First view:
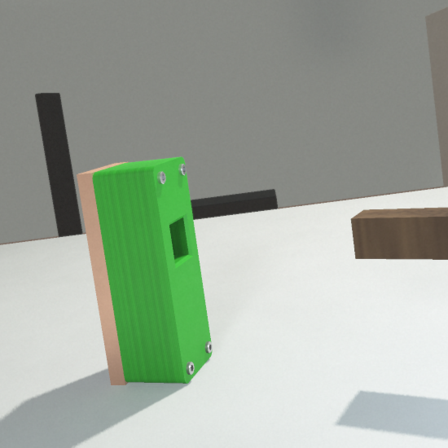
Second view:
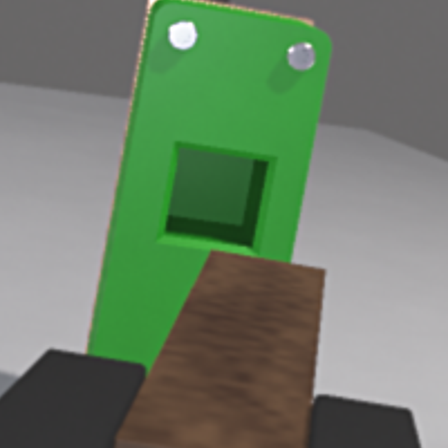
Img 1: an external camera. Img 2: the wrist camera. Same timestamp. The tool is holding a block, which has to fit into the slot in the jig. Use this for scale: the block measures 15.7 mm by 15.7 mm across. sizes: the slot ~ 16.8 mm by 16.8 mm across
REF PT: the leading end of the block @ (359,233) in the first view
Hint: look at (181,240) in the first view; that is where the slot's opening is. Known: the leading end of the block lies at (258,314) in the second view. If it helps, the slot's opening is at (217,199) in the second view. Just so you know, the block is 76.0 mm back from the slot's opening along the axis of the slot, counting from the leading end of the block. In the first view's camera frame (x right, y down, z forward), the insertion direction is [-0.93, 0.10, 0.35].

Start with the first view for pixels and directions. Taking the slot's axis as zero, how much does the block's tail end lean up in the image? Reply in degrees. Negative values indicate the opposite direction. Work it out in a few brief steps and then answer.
Tip at (359,233)
30 mm back along its center line: (438,232)
If it were straight, that would be at (439,229)
The difference has a component of 3.7 px down in the image
At about 2.72 px/mm, that's 3.7 / 2.72 = 1.4 mm
Its tail end leans asin(1.4 / 30) = 3° that way, so its tip points up in the image
Answer: -3
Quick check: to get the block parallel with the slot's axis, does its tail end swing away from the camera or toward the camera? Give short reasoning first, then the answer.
If it were straight, the block would be seen about 81° from end-on
It's seen about 71° from end-on
Its tail end leans 81 - 71 = 10° toward the camera, so its tip points away from the camera
Answer: Away
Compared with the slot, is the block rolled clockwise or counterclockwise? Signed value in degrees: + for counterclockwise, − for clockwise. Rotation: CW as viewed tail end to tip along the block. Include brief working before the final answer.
Across its tip, its midline runs from (357,214) to (361,253)
Matched to the slot, that would run from (357,214) to (361,253)
So it's rolled about 0°
Answer: 0
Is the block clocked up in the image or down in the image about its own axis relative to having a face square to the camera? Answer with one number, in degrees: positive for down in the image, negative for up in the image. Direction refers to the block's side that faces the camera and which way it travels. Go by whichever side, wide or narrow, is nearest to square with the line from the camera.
14
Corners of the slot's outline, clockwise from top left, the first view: (170,225), (186,216), (191,253), (176,264)
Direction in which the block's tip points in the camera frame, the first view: [-0.86, 0.06, 0.51]
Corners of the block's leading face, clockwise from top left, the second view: (211,248), (326,268), (304,380), (190,361)
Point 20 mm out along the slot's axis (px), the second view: (226,220)
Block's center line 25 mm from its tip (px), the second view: (244,365)
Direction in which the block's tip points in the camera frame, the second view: [-0.08, -0.07, 0.99]
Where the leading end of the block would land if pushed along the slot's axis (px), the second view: (214,208)
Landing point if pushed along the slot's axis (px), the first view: (181,244)
